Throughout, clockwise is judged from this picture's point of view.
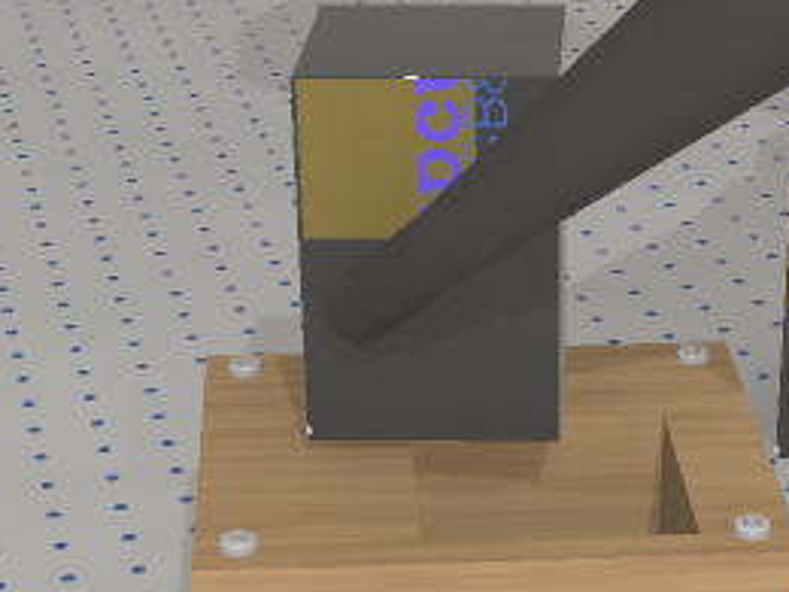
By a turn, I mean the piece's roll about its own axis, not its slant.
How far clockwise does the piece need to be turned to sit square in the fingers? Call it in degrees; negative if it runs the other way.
20.1
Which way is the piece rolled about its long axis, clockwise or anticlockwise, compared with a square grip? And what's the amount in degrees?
20.1 degrees anticlockwise
